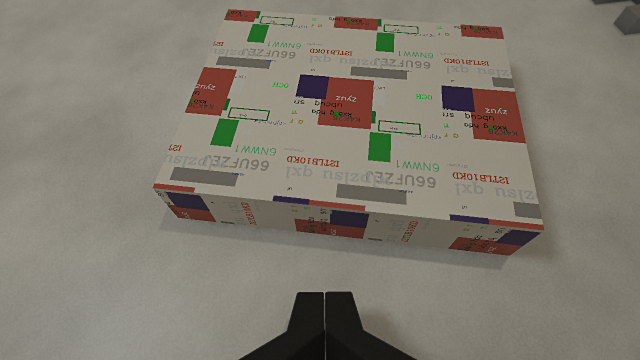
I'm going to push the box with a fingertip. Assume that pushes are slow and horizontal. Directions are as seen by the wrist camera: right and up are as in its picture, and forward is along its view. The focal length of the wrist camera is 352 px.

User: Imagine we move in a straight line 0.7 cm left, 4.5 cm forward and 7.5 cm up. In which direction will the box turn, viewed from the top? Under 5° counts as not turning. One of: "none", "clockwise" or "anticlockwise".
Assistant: clockwise

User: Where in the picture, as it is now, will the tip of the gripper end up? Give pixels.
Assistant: (308, 108)

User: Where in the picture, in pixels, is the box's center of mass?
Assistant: (350, 116)

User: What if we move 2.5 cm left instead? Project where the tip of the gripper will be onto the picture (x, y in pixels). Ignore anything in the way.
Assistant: (250, 307)

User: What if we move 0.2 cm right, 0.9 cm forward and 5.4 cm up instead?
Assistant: (330, 148)

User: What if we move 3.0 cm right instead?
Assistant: (414, 307)
